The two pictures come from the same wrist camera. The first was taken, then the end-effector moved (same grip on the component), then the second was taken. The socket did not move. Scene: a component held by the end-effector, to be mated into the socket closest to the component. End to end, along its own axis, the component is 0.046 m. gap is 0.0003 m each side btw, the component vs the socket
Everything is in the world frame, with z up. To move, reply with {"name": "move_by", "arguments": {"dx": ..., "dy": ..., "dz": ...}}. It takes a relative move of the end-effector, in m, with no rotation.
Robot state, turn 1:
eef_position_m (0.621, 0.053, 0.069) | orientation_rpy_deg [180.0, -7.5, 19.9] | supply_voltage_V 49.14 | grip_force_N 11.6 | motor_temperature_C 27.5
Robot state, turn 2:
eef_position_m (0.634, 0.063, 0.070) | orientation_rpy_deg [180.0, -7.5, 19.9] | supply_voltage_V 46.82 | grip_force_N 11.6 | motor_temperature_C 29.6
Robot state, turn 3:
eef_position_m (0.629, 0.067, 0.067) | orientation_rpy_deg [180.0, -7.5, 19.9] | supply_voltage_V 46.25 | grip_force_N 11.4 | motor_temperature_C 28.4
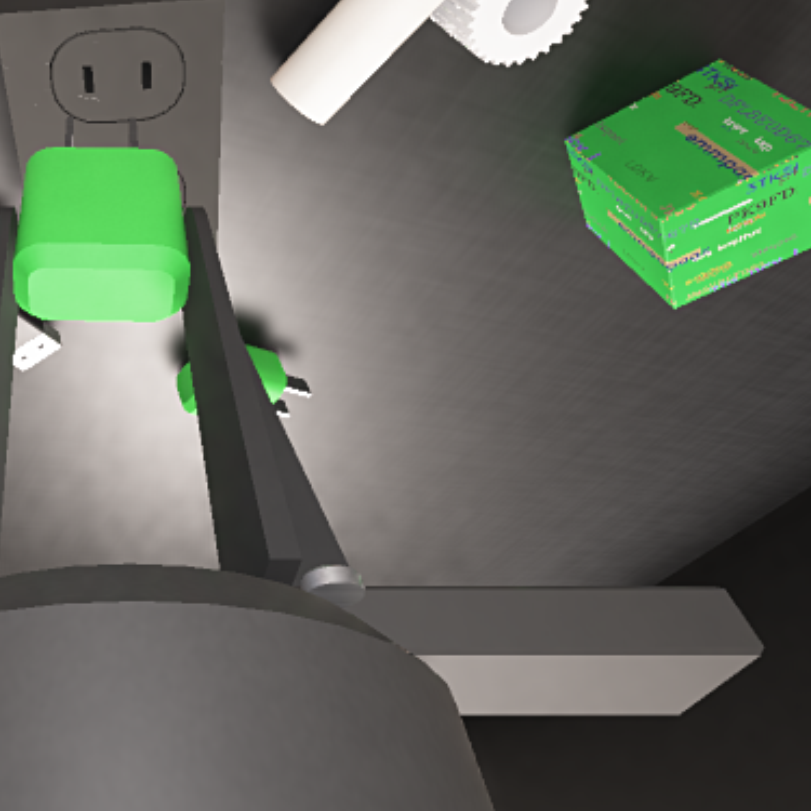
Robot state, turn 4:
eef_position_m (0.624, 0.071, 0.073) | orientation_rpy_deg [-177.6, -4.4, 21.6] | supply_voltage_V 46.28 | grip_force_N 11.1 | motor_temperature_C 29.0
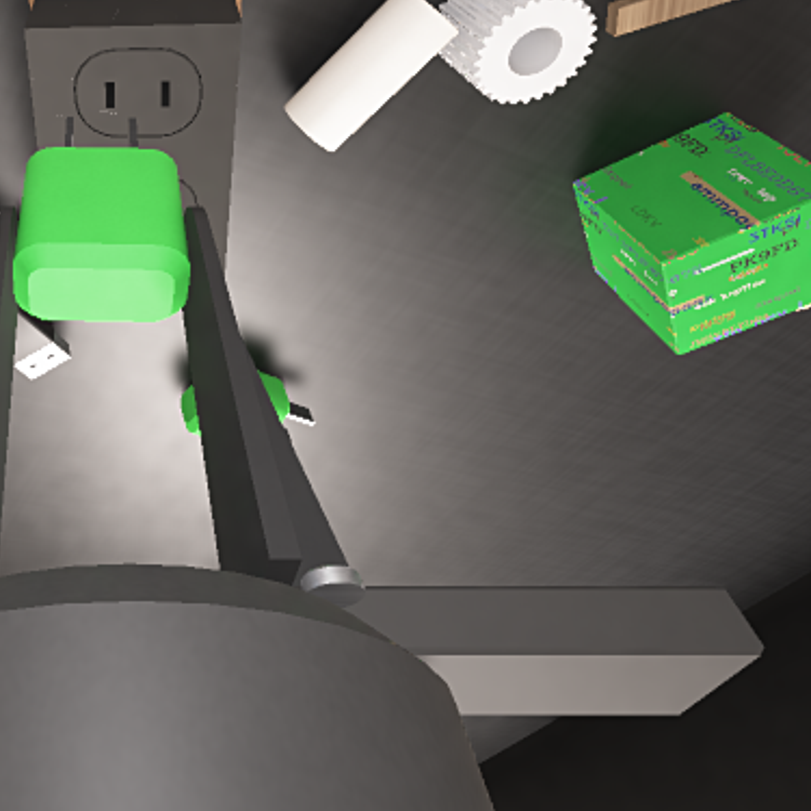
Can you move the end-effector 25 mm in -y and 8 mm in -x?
{"name": "move_by", "arguments": {"dx": -0.008, "dy": -0.025, "dz": 0.000}}
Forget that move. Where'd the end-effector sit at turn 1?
(0.621, 0.053, 0.069)
